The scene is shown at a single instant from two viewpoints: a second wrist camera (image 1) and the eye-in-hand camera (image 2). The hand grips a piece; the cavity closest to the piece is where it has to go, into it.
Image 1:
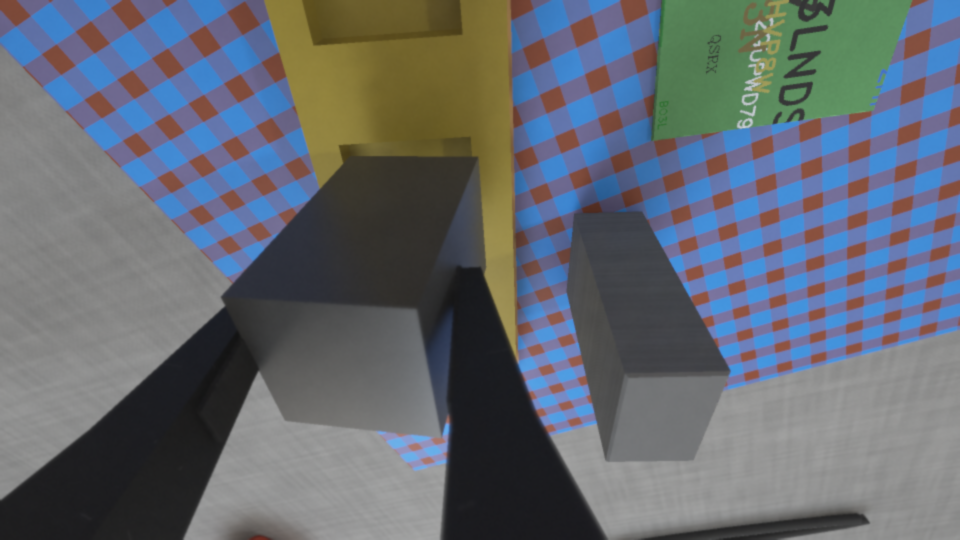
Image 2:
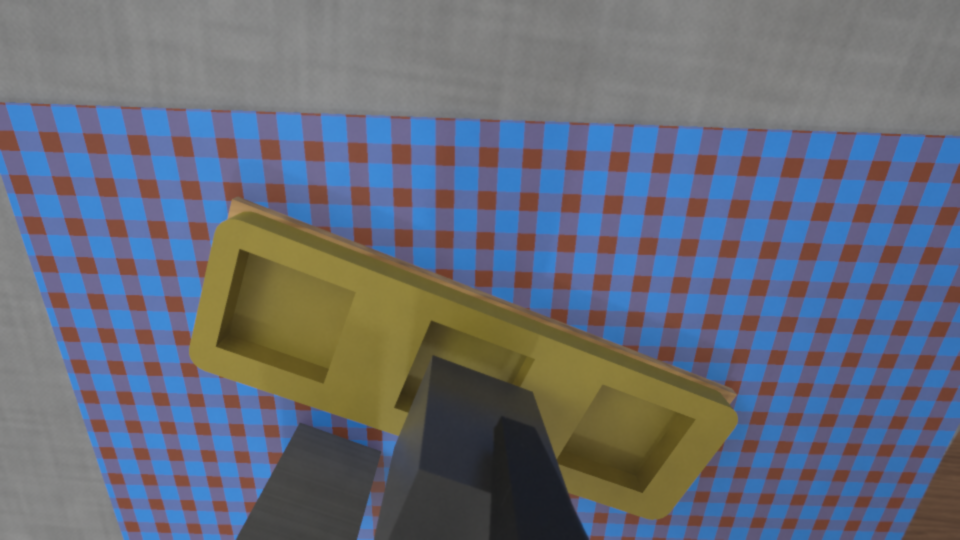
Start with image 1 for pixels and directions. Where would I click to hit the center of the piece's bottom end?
(422, 214)
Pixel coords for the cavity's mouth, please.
(414, 200)
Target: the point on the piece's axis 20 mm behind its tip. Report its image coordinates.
(396, 264)
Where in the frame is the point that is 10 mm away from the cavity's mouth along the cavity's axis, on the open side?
(409, 220)
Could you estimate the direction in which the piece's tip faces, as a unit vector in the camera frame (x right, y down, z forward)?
[0.17, -0.61, 0.77]
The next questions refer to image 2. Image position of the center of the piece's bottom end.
(462, 419)
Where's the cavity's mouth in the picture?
(462, 384)
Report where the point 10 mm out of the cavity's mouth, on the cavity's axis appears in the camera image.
(461, 405)
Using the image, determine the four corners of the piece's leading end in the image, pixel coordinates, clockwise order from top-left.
(432, 354), (532, 391), (491, 479), (394, 447)
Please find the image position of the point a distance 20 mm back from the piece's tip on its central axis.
(464, 463)
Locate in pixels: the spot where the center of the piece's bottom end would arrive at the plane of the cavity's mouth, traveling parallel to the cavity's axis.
(464, 395)
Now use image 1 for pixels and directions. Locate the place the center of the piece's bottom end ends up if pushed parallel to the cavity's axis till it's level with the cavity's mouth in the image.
(426, 193)
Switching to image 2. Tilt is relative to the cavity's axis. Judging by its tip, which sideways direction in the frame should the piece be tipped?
Right
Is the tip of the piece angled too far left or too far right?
Too far left
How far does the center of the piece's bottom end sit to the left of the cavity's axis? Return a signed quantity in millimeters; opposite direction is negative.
-0.7
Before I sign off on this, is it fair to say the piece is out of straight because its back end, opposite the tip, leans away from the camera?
No
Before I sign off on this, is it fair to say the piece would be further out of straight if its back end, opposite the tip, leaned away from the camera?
No
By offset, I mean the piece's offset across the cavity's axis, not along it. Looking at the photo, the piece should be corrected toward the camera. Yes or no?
Yes
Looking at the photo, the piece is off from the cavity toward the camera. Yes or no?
No
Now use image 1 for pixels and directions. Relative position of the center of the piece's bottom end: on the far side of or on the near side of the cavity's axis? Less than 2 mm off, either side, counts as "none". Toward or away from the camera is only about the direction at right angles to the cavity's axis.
near side
